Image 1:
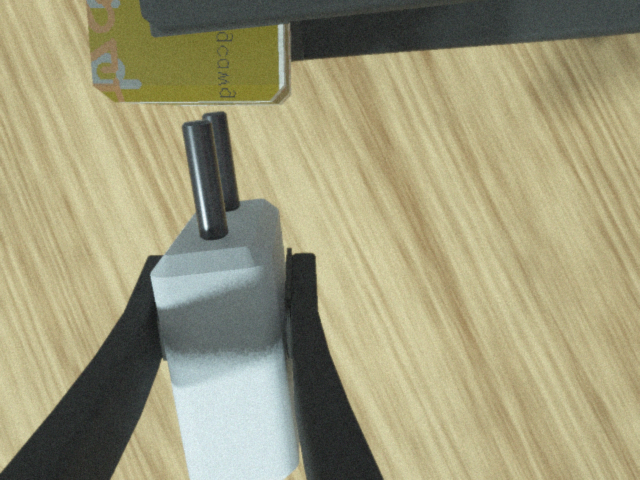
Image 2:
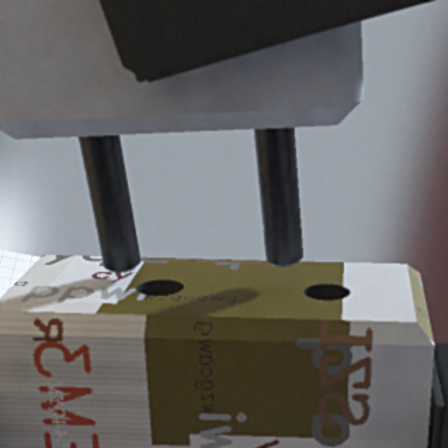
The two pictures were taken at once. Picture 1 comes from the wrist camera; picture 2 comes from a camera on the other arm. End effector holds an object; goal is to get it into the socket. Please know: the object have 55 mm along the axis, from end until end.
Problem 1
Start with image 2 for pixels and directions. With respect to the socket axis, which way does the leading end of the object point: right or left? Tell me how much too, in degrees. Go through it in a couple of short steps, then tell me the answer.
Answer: Leading end at [203, 264]
20 mm back along its center line: [180, 90]
If it were straight, that would be at [195, 86]
The difference has a component of 15.0 px left
At about 9.54 px/mm, that's 15.0 / 9.54 = 1.6 mm
Its rear end leans asin(1.6 / 20) = 5° that way, so its leading end points right
So: Right, 5°
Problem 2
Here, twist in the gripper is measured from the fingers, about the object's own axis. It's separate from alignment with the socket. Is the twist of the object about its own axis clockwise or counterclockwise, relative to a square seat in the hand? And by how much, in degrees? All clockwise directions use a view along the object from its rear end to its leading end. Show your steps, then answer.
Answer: Across its leading end, its midline runs from [105, 267] to [302, 260]
Square in the fingers, that would run from [105, 267] to [302, 260]
So it's rolled about 0°
So: 0°
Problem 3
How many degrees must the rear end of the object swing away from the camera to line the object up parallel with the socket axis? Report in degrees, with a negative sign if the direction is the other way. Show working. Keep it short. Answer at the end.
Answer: Leading end at [203, 264]
20 mm back along its center line: [180, 90]
If it were straight, that would be at [195, 86]
The difference has a component of 2.6 px closer to the camera
At about 1.42 px/mm, that's 2.6 / 1.42 = 1.8 mm
Its rear end leans asin(1.8 / 20) = 5° that way, so its leading end points farther from the camera
So: 5
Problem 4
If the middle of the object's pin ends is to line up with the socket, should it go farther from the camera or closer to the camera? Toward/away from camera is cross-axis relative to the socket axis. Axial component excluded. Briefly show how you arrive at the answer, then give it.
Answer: Image 2: leading end at [203, 264], socket at [243, 289]
Image 1: leading end at [205, 116], socket at [222, 103]
Let g be the gap along the axis, d the offset away from image 2's camera, and s the offset to the right in image 2
s ≈ -4.5 mm
In image 2 it looks 3.1 mm out along the axis: 0.93 g + 0.36 d + 0.01 s = 3.1
In image 1 it looks -2.7 mm across the axis (right is positive): -0.96 d - 0.27 s = -2.7
Solving: g = 1.8 mm, d = 4.1 mm
So: Closer
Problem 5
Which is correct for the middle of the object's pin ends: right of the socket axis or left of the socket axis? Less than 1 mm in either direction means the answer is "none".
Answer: Left
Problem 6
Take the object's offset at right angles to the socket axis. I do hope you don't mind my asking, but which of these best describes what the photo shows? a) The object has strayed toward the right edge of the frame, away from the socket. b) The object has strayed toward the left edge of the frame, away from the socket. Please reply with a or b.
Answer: b
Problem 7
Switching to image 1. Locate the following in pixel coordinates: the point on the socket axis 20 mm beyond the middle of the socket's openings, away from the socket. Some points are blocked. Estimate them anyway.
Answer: [227, 235]
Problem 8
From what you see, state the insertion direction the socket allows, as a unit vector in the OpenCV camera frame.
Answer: [-0.01, -0.98, -0.20]
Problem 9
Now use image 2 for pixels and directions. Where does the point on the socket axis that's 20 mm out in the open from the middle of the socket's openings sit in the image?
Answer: [239, 109]
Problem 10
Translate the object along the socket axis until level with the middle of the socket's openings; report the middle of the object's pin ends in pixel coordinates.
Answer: [204, 278]
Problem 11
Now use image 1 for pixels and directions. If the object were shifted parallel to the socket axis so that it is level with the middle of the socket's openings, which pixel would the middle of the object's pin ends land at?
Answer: [205, 104]
